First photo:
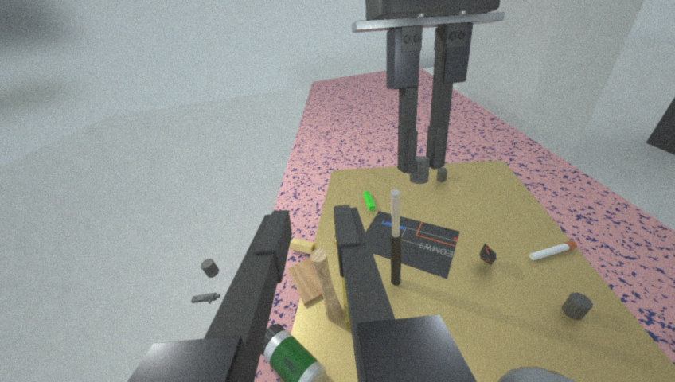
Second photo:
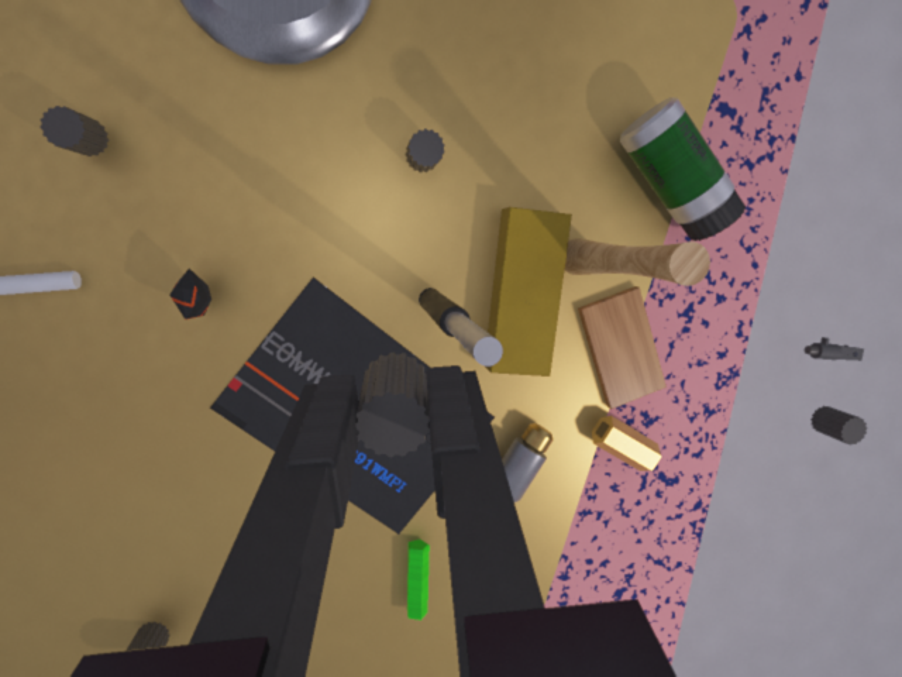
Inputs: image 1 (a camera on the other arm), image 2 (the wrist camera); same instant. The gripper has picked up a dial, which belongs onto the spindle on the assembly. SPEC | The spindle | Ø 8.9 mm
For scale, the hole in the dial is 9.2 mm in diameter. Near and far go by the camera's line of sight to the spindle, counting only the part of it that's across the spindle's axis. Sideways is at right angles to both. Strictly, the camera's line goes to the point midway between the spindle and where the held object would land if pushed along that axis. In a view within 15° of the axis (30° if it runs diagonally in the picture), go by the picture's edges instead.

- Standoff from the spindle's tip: 2.3 mm
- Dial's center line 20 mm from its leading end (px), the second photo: (393, 417)
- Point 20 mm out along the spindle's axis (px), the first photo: (395, 175)
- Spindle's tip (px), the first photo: (395, 192)
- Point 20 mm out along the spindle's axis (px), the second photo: (504, 366)
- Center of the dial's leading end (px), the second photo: (395, 381)
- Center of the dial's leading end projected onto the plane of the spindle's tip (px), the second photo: (395, 379)
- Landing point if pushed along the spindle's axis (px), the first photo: (418, 182)
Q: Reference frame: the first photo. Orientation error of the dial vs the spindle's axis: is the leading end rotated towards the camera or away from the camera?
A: Towards
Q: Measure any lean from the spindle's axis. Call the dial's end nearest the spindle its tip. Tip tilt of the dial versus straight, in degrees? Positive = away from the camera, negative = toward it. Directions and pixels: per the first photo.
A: -13°
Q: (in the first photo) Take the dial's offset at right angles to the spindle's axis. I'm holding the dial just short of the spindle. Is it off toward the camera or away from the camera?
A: It's off away from the camera.
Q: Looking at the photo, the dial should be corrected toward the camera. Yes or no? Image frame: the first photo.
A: Yes
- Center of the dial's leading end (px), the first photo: (418, 180)
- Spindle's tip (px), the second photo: (488, 351)
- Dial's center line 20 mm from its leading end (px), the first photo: (419, 162)
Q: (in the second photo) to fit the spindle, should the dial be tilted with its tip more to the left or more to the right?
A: left
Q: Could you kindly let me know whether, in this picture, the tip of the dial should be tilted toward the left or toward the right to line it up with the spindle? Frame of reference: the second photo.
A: The tip should be tilted toward the left.
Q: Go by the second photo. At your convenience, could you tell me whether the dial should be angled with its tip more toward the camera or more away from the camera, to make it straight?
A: Away
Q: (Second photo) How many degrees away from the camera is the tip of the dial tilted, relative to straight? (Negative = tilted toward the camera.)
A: -8°
